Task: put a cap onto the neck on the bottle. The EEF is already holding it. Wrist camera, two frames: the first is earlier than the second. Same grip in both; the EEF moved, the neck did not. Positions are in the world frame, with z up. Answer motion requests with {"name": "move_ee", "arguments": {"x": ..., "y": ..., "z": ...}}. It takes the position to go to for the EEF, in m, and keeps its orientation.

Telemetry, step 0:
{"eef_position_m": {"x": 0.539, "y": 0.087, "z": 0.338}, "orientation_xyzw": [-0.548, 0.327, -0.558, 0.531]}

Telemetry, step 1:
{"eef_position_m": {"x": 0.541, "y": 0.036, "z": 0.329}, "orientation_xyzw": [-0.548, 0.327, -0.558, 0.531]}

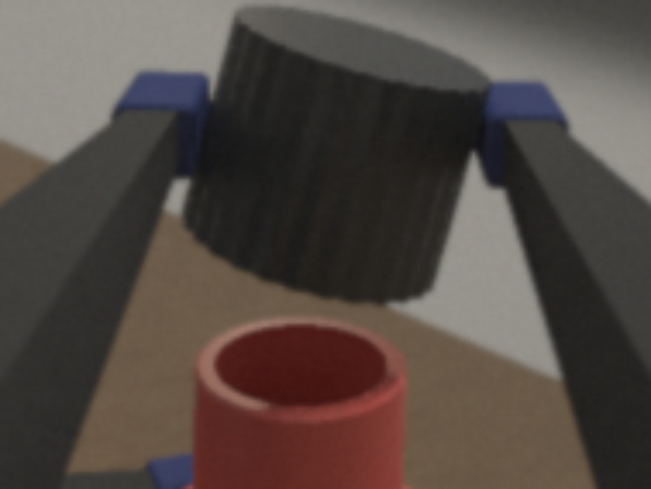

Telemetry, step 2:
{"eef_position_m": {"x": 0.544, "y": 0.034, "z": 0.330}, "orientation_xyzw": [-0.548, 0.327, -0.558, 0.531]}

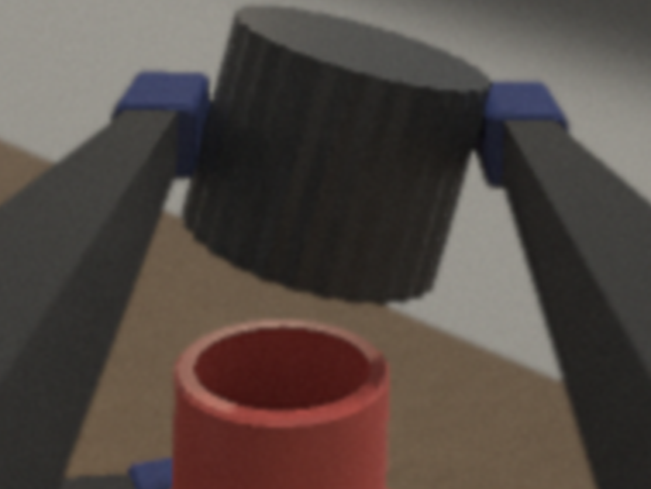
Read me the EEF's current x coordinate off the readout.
0.544 m
